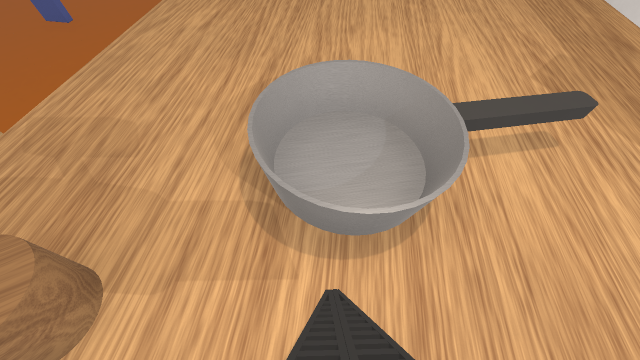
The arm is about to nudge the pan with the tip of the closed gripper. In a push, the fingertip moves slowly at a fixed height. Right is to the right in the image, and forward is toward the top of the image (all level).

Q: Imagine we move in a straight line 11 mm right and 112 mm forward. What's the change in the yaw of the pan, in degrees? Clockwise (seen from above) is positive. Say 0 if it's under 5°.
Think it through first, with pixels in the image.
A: The push goes from (332, 294) to (342, 136).
In the image, it goes mostly up.
The center of mass is at (360, 148). Projected to the push's height, it's at (366, 121).
The push's line passes left of the center of mass.
Pushing up, left of the center of mass, turns it clockwise.
Answer: 9
